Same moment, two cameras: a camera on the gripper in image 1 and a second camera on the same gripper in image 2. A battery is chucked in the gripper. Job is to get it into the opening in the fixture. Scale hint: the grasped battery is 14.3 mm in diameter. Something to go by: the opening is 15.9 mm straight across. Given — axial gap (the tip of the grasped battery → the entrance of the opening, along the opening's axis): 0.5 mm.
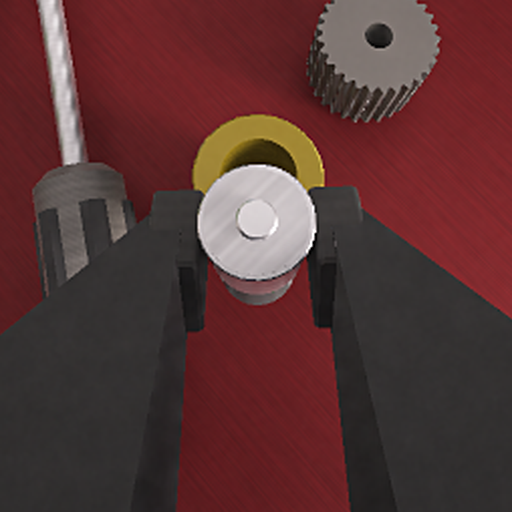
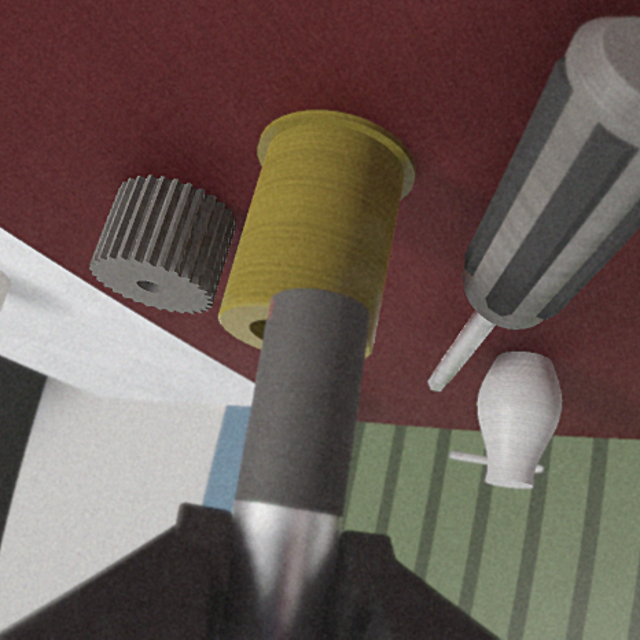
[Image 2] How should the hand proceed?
Swing the battery's back end 3.3° left, pivoting on its tip. Shift the battery 2.9 mm left and 18.5 mm to the far side. Then slide it straight in.
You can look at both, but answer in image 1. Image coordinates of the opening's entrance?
(258, 175)
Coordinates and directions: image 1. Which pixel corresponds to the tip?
(257, 267)
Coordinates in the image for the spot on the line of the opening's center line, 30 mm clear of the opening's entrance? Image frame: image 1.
(269, 126)
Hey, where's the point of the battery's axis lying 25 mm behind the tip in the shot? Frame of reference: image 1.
(257, 249)
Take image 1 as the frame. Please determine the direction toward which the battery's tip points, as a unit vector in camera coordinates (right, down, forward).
[-0.02, 0.29, 0.96]
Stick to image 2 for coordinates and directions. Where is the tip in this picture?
(320, 307)
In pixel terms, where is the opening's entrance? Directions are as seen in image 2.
(294, 337)
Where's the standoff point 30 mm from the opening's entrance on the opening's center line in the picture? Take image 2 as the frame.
(253, 512)
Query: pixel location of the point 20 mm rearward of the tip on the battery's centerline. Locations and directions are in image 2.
(298, 446)
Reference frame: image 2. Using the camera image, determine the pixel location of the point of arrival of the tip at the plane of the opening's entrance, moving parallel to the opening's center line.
(321, 303)
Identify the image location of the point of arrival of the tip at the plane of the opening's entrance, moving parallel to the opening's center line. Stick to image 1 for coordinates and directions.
(257, 267)
